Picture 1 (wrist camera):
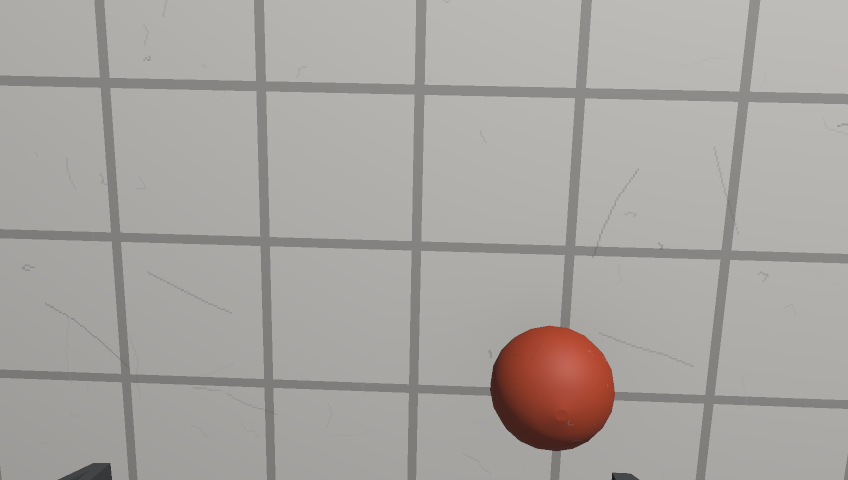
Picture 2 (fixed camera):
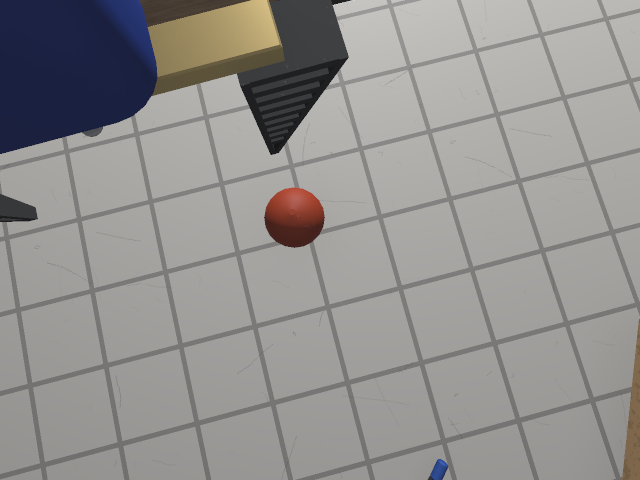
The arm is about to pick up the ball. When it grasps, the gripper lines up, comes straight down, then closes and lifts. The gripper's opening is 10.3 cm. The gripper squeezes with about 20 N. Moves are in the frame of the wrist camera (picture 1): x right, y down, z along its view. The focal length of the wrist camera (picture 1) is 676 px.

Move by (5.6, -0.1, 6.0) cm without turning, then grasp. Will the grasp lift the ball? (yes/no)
no

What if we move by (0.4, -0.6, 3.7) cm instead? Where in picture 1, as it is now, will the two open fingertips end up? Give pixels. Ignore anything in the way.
(191, 403) and (588, 409)

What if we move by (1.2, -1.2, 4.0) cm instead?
(226, 379) and (616, 384)

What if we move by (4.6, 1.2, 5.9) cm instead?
(358, 445) and (712, 451)

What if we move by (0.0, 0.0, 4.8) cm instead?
(191, 415) and (562, 421)
